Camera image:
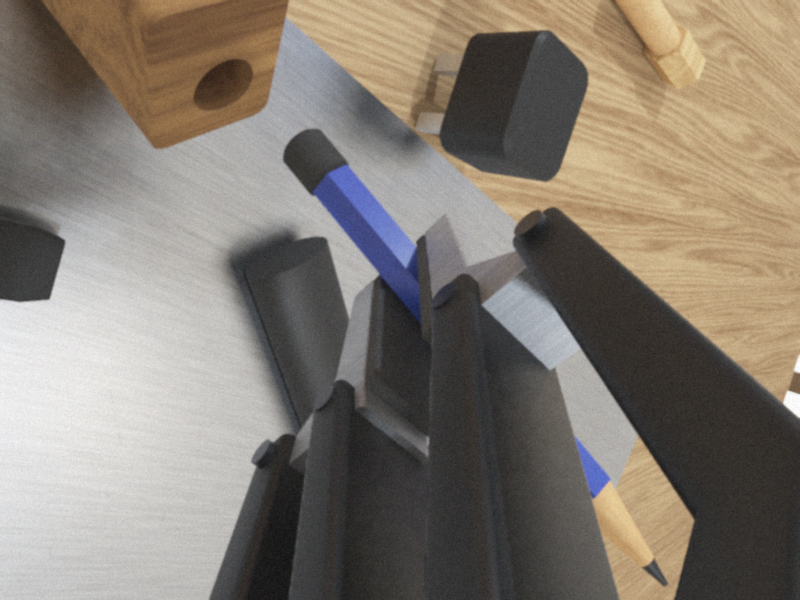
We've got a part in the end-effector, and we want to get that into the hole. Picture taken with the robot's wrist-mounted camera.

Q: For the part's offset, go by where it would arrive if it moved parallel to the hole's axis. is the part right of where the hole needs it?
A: yes
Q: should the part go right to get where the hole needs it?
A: no
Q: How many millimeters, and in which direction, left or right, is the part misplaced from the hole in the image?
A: 4.9 mm, right
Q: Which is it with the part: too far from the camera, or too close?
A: Too far from the camera, 6.1 mm.
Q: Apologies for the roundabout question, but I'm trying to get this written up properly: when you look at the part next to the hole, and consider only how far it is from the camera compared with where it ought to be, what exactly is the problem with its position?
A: It's too far from the camera
